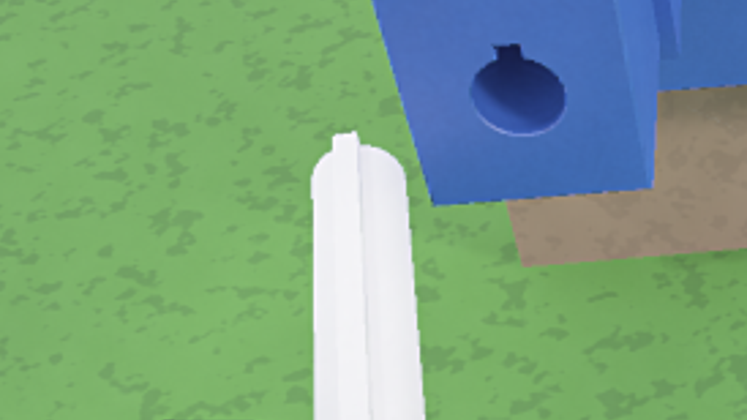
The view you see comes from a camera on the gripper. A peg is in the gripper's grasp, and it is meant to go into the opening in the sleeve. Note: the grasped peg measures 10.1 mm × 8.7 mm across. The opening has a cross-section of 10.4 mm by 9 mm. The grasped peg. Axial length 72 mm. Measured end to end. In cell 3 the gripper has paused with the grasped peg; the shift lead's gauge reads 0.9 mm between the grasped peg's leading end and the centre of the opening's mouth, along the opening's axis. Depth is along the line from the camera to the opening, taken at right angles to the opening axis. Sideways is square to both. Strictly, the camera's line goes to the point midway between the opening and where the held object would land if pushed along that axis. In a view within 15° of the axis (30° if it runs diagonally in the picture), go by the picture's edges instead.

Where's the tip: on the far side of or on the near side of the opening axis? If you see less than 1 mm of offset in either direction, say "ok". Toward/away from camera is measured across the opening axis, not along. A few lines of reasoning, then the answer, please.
Tip at (359, 181), opening at (518, 97)
Gap along the axis ≈ 0.9 mm
Pushed straight in, it lands at (361, 176)
Its miss has a component of 112.1 px to the far side
Scale that way ≈ 8.12 px/mm
Offset = 112.1 / 8.12 = 13.8 mm
So: Far side

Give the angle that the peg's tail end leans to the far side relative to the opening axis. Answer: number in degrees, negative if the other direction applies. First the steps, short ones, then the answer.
If it were straight, the peg would be seen about 38° from end-on
It's seen about 34° from end-on
Its tail end leans 38 - 34 = 4° to the near side, so its tip points to the far side
So: -4

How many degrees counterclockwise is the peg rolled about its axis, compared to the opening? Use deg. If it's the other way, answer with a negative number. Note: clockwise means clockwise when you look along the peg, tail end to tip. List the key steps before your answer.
Across its tip, its midline runs from (314, 189) to (403, 173)
Matched to the opening, that would run from (314, 189) to (403, 173)
So it's rolled about 0°
So: 0

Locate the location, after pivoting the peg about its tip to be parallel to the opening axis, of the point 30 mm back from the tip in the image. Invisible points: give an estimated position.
(304, 384)
